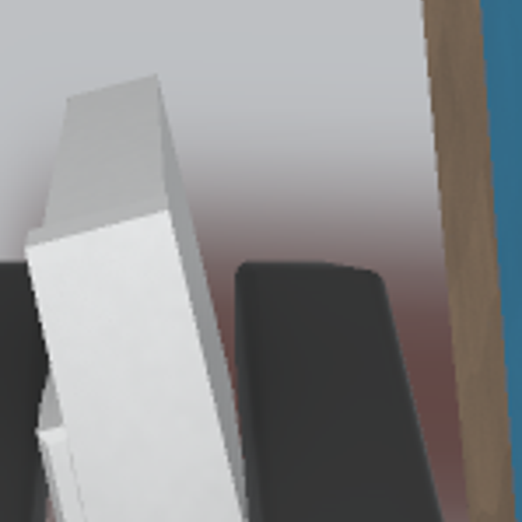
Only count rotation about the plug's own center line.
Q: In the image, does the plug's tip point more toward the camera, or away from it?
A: away
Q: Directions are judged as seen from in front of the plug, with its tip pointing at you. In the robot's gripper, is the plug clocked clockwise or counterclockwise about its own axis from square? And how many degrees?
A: clockwise, 14.0°
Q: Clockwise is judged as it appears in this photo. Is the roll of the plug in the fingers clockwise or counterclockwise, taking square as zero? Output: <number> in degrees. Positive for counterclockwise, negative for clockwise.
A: 14.0
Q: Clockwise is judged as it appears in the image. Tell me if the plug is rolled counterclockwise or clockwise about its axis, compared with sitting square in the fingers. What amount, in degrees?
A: counterclockwise, 14.0°
